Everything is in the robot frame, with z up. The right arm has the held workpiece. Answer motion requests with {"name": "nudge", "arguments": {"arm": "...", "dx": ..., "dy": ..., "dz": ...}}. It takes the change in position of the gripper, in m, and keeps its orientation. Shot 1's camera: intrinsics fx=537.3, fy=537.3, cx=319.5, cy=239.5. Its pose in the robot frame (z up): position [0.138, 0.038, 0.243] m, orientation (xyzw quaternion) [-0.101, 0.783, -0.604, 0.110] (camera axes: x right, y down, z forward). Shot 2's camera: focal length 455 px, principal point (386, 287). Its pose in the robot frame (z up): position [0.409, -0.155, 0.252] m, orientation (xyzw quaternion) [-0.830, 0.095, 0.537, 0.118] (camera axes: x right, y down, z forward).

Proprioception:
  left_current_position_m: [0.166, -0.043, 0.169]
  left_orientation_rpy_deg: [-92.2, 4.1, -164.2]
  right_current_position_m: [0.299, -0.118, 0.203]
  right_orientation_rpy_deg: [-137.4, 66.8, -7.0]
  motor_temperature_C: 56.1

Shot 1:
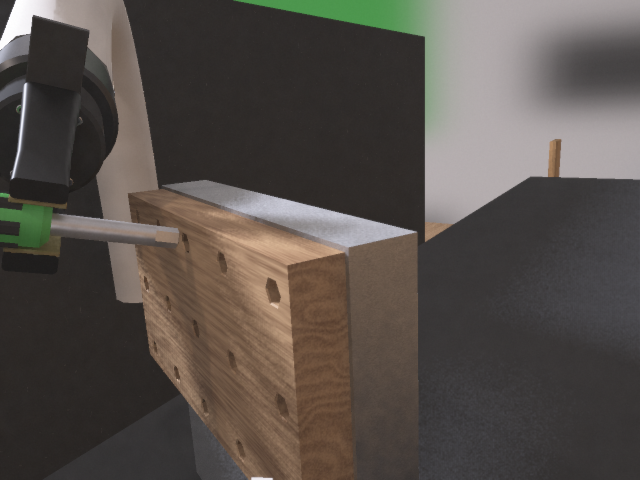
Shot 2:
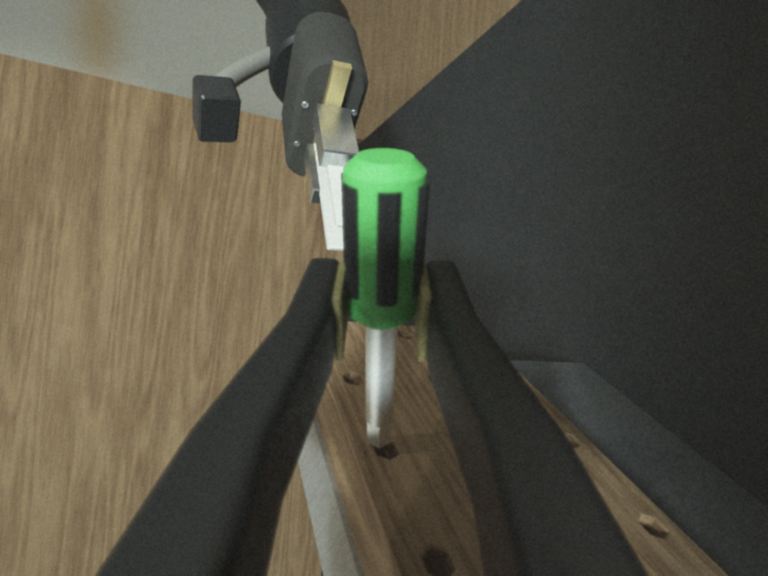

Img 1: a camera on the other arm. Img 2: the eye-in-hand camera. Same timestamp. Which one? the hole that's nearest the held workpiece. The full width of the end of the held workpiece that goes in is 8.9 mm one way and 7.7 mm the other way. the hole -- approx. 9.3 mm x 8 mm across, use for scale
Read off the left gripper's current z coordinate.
0.169
